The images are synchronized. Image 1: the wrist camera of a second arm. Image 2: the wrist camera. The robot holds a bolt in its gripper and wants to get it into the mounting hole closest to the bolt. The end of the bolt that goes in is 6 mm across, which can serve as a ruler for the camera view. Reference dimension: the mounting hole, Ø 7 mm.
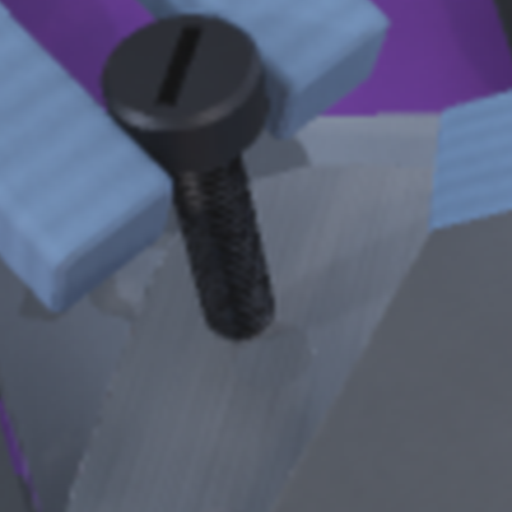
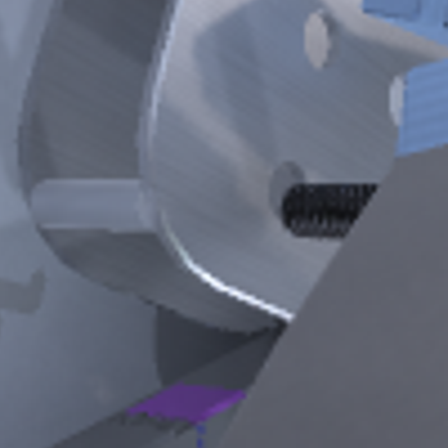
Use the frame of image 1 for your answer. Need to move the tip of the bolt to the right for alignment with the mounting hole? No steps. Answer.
Yes
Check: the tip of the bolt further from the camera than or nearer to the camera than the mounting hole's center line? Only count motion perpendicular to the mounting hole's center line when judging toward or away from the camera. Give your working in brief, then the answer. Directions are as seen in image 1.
Image 1: tip at (240, 313), mounting hole at (271, 354)
Image 2: tip at (294, 210), mounting hole at (288, 192)
Let g be the gap along the axis, d the offset away from image 1's camera, and s the offset to the right in image 1
s ≈ -1.7 mm
In image 1 it looks 3.9 mm out along the axis: 0.64 g + 0.77 d + 0.01 s = 3.9
In image 2 it looks 0.7 mm out along the axis: 0.79 g - 0.61 d - 0.05 s = 0.7
Solving: g = 2.9 mm, d = 2.7 mm
Final answer: Further
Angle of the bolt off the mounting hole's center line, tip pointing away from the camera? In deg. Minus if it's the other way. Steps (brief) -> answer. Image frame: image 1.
If it were straight, the bolt would be seen about 41° from end-on
It's seen about 37° from end-on
Its rear end leans 41 - 37 = 4° nearer to the camera, so its tip points further from the camera
Final answer: 4
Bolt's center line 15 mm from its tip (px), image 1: (212, 198)
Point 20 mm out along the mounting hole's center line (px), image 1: (234, 187)
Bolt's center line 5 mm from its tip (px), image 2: (334, 210)
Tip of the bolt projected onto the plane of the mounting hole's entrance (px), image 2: (274, 210)
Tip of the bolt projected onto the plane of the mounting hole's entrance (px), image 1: (245, 335)
